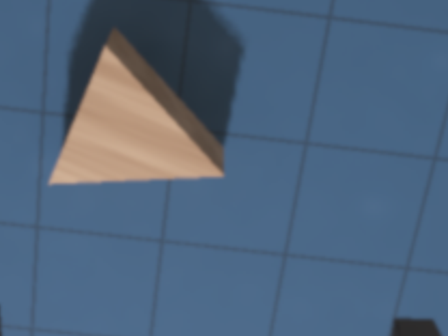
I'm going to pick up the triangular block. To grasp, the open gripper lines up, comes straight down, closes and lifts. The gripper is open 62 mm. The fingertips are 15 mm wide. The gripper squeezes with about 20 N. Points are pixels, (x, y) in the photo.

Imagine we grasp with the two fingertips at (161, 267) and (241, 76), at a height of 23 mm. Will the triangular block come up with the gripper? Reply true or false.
false
